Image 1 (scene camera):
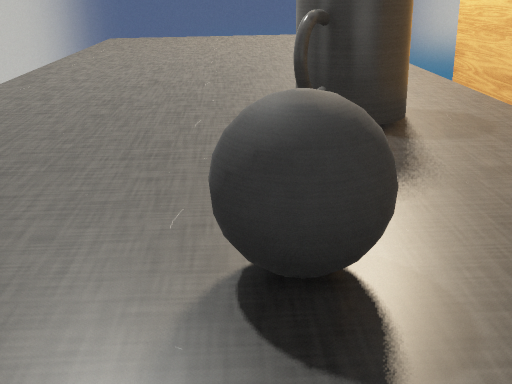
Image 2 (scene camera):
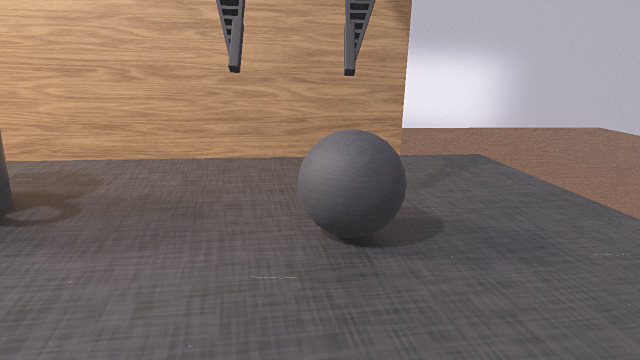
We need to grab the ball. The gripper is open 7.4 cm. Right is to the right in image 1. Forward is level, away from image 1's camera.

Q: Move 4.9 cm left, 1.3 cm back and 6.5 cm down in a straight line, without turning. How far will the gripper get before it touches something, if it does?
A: About 5.3 cm
